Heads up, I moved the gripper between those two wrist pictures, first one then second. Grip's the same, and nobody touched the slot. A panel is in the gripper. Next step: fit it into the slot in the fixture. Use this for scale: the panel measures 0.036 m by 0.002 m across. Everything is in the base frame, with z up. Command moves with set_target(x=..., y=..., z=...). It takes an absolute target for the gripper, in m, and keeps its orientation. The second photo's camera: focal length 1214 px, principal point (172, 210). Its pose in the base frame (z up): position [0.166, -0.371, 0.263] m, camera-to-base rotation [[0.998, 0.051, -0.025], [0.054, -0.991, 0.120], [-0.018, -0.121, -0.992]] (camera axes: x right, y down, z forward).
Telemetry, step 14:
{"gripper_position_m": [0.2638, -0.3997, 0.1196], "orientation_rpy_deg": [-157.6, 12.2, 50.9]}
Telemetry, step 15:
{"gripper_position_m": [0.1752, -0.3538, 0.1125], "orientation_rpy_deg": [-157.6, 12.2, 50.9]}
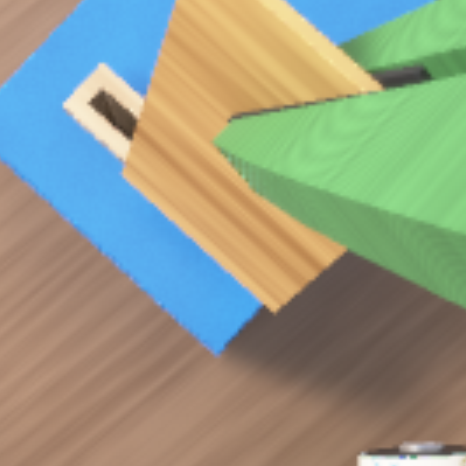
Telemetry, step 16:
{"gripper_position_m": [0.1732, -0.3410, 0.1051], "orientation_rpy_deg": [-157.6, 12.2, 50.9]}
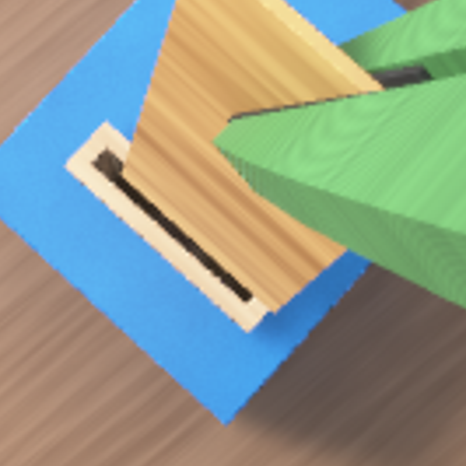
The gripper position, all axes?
[0.1732, -0.3410, 0.1051]
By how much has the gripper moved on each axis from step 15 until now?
[-0.0020, 0.0128, -0.0074]
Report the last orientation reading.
[-157.6, 12.2, 50.9]
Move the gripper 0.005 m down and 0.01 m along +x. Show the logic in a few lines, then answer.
Now at [0.1732, -0.3410, 0.1051]
Move by [0.0100, 0.0000, -0.0050]
x: 0.1732 + 0.0100 = 0.1832
y: -0.3410 + 0.0000 = -0.3410
z: 0.1051 - 0.0050 = 0.1001
Answer: set_target(x=0.1832, y=-0.3410, z=0.1001)
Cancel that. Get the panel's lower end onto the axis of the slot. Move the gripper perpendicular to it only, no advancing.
set_target(x=0.1687, y=-0.3379, z=0.1051)
